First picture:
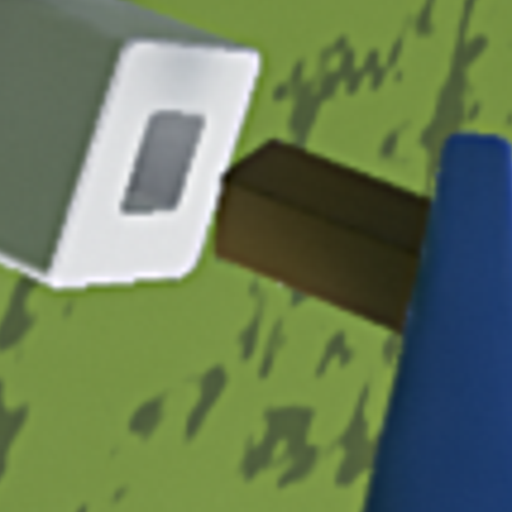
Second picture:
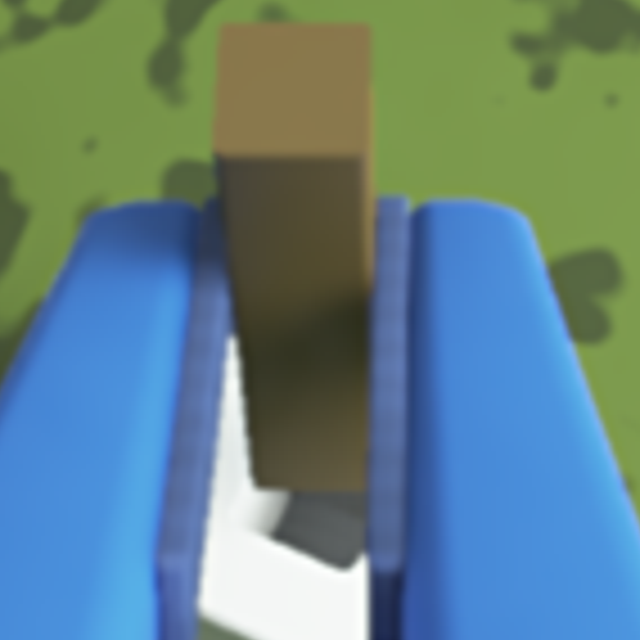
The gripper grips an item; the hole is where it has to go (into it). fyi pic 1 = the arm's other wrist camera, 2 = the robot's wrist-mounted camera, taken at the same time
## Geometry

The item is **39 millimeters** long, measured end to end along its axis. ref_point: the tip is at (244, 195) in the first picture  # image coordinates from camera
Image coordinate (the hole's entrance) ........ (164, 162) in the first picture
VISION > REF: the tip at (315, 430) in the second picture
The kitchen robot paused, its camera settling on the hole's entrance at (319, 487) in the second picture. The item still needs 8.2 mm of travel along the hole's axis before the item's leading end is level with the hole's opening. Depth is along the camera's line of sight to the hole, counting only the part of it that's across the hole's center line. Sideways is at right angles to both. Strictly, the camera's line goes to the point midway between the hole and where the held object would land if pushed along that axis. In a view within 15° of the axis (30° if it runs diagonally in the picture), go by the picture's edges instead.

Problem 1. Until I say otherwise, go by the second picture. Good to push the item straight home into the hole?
Not yet. Twist the item 25 degrees clockwise, as seen from its rear end. Then slide it straight in.
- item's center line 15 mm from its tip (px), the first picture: (401, 259)
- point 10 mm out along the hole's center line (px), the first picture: (262, 203)
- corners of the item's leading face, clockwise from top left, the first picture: (217, 173), (276, 134), (270, 217), (212, 258)
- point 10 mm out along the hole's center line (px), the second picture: (315, 417)
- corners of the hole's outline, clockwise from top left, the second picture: (287, 400), (411, 455), (351, 578), (224, 520)
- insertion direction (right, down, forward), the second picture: [-0.01, 0.66, 0.75]
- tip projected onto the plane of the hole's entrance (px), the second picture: (318, 487)
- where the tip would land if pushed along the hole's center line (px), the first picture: (164, 162)
